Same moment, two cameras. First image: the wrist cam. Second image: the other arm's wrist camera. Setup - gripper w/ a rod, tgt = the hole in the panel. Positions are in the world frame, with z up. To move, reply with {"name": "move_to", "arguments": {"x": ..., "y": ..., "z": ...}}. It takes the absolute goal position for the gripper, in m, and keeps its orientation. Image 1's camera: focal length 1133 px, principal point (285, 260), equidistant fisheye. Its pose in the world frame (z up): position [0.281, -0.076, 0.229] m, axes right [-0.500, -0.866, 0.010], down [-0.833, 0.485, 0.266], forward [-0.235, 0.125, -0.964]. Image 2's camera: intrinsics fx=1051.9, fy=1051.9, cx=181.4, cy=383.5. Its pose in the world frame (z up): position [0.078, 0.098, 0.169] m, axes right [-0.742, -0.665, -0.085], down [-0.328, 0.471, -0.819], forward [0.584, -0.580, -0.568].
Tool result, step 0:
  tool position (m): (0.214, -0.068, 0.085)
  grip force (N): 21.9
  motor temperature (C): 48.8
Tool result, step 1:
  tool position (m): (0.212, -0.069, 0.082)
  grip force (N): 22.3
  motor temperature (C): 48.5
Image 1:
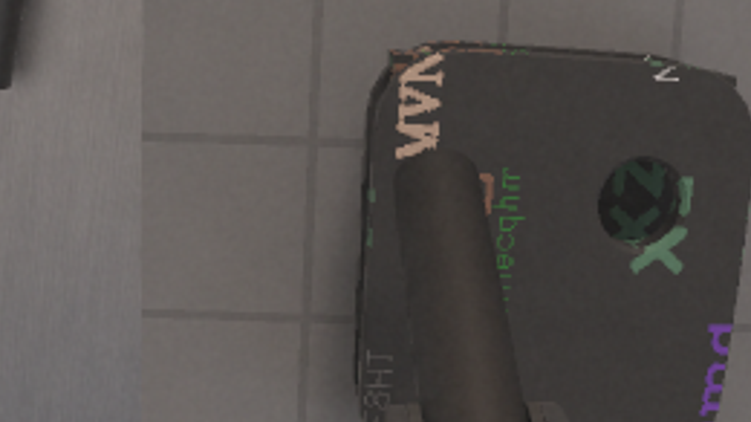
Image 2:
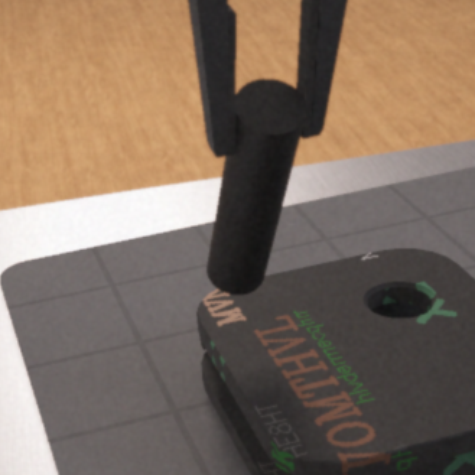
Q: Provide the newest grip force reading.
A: 22.3 N
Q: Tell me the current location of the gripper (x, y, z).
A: (0.212, -0.069, 0.082)
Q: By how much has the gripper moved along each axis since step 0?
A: (-0.002, -0.001, -0.003)
